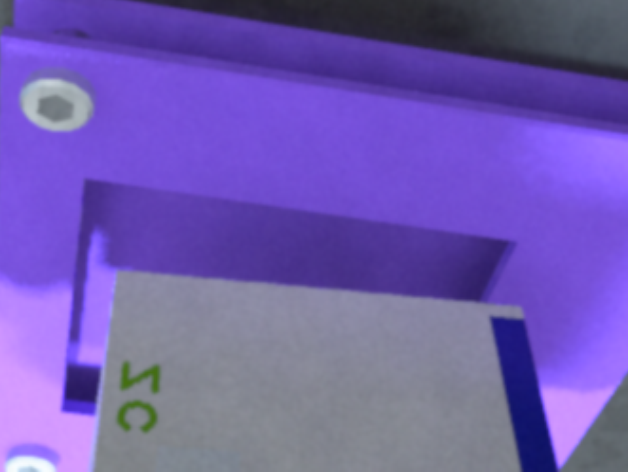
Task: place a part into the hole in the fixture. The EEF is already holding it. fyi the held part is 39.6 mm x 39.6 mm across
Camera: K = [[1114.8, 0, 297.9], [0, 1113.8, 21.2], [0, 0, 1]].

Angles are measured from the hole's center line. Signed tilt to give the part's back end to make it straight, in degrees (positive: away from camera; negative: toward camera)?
+2°
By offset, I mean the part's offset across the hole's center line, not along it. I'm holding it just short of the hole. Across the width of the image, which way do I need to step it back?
To the left.
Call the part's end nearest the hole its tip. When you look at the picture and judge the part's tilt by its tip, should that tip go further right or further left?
The tip should go further right.
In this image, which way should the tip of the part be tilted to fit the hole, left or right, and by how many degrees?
Right, 4 degrees
